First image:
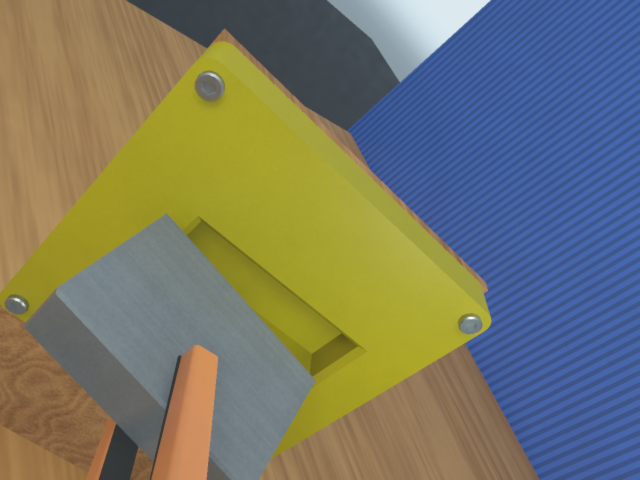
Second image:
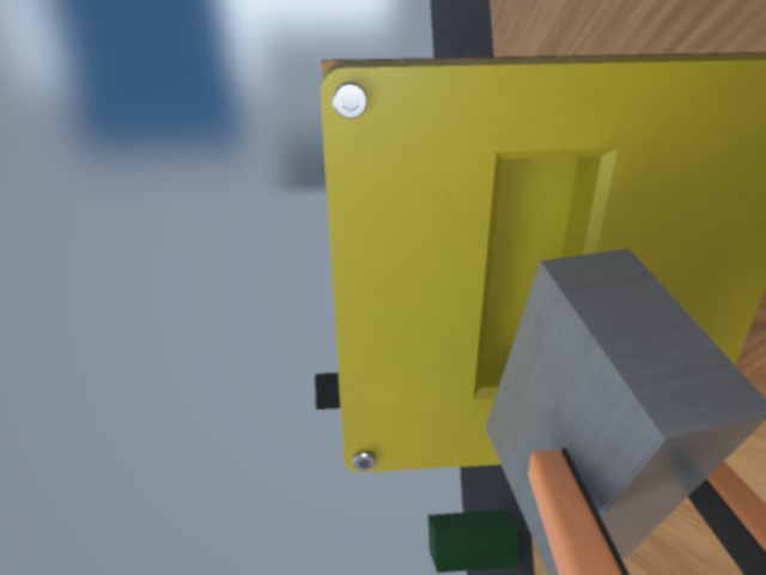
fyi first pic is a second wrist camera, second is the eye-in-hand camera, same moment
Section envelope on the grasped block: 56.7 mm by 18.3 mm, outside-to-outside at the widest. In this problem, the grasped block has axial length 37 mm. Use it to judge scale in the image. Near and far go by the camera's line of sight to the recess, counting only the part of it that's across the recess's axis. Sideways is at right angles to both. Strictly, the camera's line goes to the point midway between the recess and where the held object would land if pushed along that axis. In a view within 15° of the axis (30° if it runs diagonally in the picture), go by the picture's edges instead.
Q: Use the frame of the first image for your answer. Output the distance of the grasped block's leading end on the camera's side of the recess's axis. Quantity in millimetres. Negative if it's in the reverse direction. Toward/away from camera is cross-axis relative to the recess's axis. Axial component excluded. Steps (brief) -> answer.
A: The first image: leading end at x=223, y=312, recess at x=259, y=311
The second image: leading end at x=544, y=349, recess at x=536, y=289
Let g be the gap along the axis, d the offset away from the first image's camera, and s the offset to the right in the first image
s ≈ -9.2 mm
In the first image it looks 2.1 mm out along the axis: 0.66 g + 0.75 d + 0.03 s = 2.1
In the second image it looks -6.1 mm across the axis (right is positive): 0.99 d + 0.14 s = -6.1
Solving: g = 9.1 mm, d = -4.9 mm
So: 4.9
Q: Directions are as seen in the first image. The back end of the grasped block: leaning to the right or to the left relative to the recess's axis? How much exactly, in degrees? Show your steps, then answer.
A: Leading end at x=223, y=312
30 mm back along its center line: x=153, y=387
If it were straight, that would be at x=195, y=402
The difference has a component of 44.9 px to the left
At about 4.66 px/mm, that's 44.9 / 4.66 = 9.6 mm
Its back end leans asin(9.6 / 30) = 19° that way, so its leading end points to the right
So: 19° left
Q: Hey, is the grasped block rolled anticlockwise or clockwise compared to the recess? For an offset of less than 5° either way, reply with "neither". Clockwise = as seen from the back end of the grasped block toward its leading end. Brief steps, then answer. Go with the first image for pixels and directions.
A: Across its leading end, its midline runs from x=152, y=232 to x=292, y=388
Matched to the recess, that would run from x=151, y=232 to x=292, y=388
So it's rolled about 0°
So: neither
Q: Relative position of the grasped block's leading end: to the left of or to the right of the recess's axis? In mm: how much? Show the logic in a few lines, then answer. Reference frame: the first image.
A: Leading end at x=223, y=312, recess at x=259, y=311
Gap along the axis ≈ 9.1 mm
Pushed straight in, it lands at x=230, y=290
Its miss has a component of 33.1 px to the left
Scale that way ≈ 3.59 px/mm
Offset = 33.1 / 3.59 = 9.2 mm
So: 9.2 mm left
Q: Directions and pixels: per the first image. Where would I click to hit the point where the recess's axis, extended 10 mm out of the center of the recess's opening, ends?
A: x=253, y=336
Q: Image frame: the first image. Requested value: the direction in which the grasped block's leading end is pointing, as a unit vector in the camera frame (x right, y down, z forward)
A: [0.38, -0.45, 0.81]
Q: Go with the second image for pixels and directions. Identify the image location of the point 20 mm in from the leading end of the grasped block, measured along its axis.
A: x=591, y=427
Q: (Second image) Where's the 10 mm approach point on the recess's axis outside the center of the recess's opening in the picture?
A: x=552, y=311
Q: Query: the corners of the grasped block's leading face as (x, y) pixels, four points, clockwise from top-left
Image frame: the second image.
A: x=541, y=260, x=622, y=249, x=546, y=411, x=487, y=423
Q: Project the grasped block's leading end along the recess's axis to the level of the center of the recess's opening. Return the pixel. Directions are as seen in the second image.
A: x=531, y=327
